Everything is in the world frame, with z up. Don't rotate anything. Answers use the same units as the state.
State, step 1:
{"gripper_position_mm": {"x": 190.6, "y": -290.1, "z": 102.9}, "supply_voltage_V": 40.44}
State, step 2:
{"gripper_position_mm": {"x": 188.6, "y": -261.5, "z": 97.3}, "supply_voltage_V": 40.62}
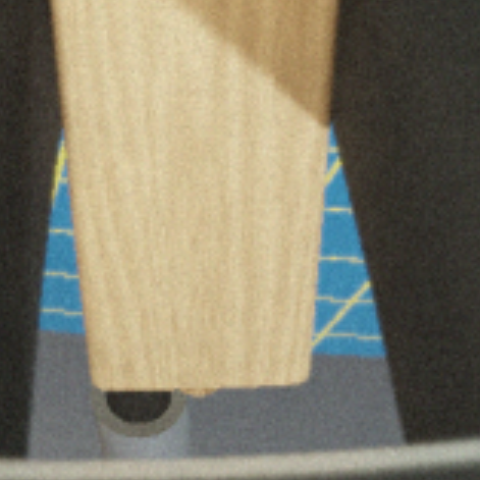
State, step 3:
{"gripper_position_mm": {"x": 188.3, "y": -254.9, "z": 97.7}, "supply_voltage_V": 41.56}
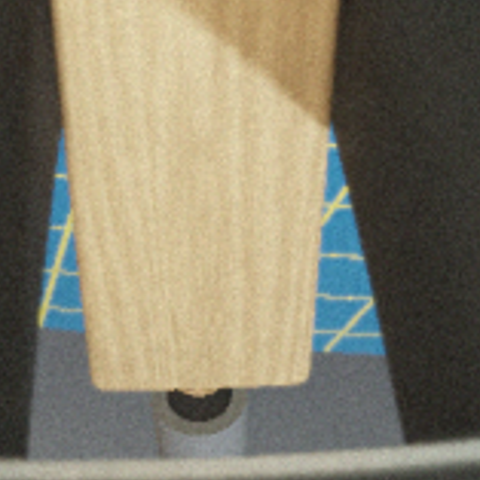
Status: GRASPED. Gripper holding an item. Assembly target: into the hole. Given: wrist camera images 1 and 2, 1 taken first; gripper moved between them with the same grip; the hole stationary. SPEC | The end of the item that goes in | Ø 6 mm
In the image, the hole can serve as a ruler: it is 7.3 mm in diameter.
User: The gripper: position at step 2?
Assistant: {"x": 188.6, "y": -261.5, "z": 97.3}
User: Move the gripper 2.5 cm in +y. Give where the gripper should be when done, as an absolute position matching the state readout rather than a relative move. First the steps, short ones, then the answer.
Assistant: Now at {"x": 188.3, "y": -254.9, "z": 97.7}
Move by {"x": 0.0, "y": 25.0, "z": 0.0}
x: 188.3 + 0.0 = 188.3
y: -254.9 + 25.0 = -229.9
z: 97.7 + 0.0 = 97.7
So: {"x": 188.3, "y": -229.9, "z": 97.7}
